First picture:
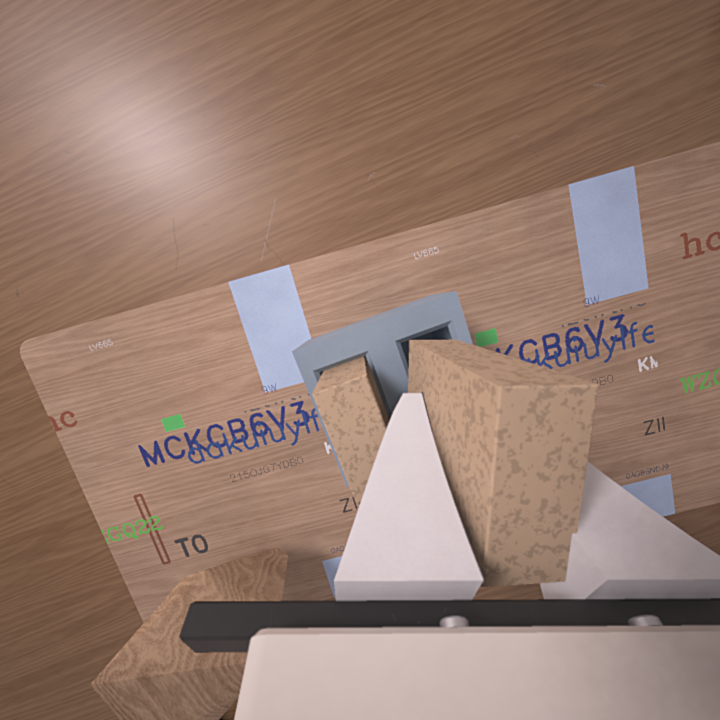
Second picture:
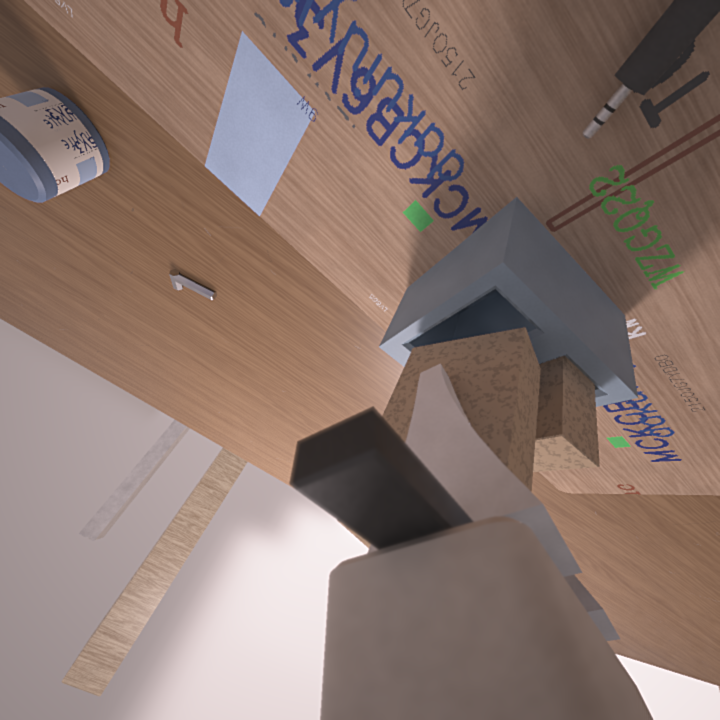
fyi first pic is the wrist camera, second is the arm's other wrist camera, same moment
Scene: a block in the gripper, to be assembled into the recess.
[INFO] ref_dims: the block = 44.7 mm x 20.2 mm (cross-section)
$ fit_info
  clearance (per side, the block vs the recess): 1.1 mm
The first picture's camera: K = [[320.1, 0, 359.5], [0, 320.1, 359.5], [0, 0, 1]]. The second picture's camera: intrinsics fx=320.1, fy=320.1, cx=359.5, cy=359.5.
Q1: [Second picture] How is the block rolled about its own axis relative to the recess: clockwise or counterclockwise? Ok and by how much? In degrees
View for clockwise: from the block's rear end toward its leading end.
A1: Clockwise, 20 deg

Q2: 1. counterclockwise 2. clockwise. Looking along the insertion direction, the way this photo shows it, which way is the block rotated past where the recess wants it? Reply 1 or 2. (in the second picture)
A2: 2

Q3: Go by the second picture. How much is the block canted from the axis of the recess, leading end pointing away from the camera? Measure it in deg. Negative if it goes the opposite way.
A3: +4

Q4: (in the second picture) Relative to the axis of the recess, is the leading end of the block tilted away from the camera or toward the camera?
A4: Away

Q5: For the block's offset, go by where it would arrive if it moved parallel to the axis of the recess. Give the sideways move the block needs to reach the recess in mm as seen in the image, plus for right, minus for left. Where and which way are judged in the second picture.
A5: -4.6 mm

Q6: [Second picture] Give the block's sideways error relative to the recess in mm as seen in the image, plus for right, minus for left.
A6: +4.6 mm

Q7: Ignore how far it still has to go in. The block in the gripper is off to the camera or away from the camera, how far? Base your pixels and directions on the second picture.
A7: Away from the camera, 3.9 mm.

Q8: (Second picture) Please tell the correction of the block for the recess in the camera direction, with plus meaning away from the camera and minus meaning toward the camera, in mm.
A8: -3.9 mm

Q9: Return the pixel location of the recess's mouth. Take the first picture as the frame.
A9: [441, 383]

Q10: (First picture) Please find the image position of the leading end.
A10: [430, 390]

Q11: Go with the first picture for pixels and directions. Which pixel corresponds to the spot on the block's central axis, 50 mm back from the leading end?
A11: [482, 439]

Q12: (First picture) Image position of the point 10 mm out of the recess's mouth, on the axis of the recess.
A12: [447, 389]

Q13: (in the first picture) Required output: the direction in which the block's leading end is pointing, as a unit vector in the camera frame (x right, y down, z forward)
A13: [-0.08, -0.18, 0.98]

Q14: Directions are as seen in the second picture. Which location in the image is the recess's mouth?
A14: [464, 339]

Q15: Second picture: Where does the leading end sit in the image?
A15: [472, 356]

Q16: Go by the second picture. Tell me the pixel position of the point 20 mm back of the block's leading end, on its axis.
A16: [462, 394]

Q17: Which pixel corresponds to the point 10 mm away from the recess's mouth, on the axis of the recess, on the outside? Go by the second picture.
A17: [459, 357]

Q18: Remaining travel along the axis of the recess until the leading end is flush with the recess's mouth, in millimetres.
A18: 4.7 mm

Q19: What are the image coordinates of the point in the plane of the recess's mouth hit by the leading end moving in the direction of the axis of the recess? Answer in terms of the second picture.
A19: [474, 348]

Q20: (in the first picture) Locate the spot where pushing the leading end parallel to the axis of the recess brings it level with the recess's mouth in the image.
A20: [428, 388]

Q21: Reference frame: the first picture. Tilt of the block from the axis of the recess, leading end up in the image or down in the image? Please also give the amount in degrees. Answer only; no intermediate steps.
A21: Up, 1 deg
